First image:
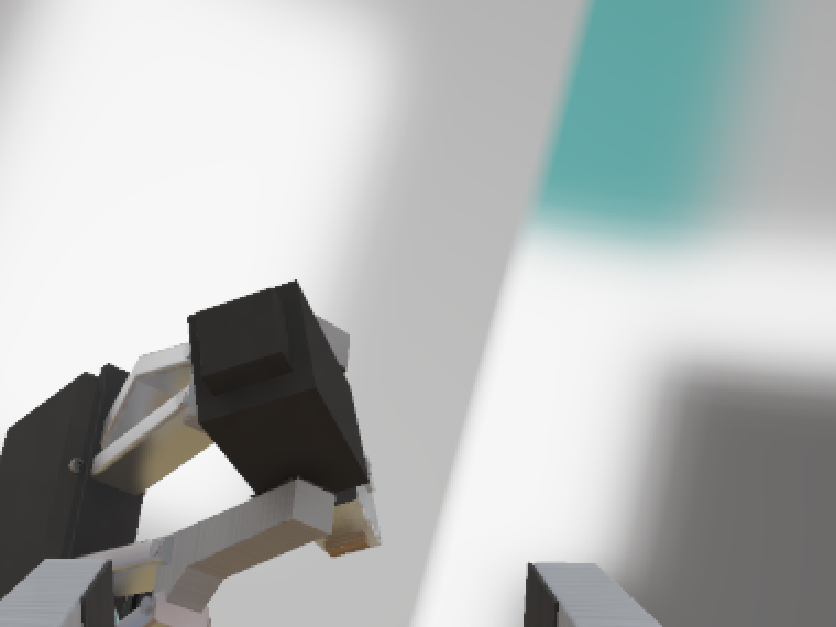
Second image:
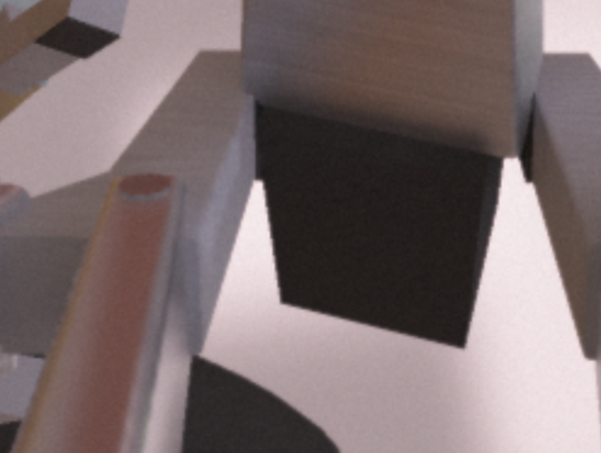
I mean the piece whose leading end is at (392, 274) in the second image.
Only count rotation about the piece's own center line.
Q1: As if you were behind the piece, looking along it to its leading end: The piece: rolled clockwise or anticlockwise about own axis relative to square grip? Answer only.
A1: Clockwise
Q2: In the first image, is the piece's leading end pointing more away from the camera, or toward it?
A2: Toward
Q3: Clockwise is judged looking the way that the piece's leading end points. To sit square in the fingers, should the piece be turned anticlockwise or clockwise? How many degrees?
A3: Anticlockwise, 14°
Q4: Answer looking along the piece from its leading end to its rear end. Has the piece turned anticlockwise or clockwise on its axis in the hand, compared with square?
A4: Anticlockwise
